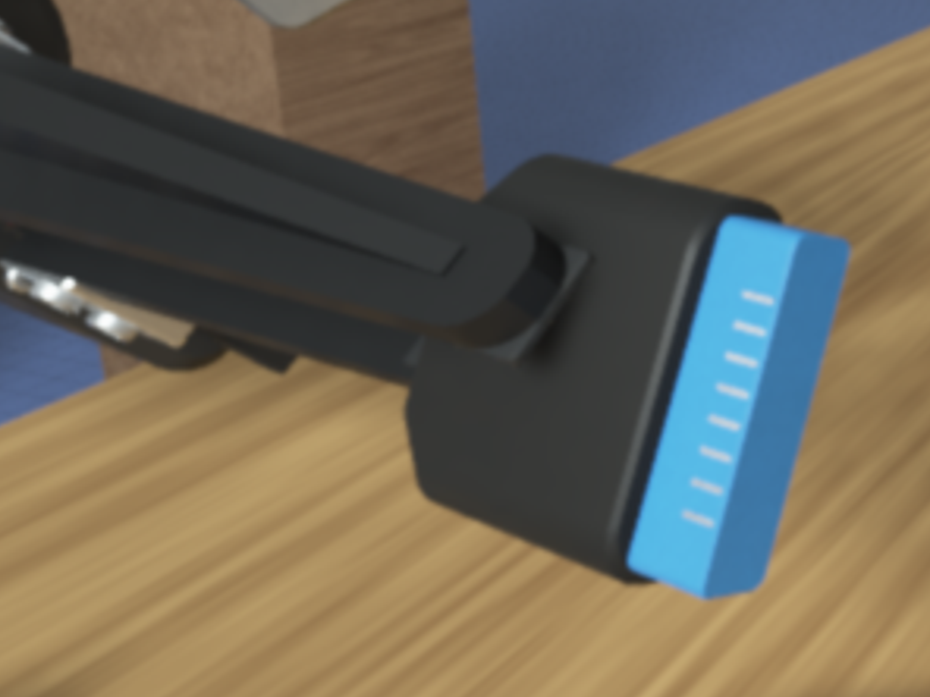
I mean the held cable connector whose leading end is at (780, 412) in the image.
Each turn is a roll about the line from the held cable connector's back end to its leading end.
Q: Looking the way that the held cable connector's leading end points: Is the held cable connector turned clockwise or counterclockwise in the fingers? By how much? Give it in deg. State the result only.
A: clockwise, 25 degrees
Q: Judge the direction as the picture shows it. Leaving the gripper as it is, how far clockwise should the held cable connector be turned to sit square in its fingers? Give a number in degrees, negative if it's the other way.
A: 25
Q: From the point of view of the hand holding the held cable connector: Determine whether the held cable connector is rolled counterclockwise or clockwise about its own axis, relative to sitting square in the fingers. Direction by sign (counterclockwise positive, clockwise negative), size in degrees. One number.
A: -25
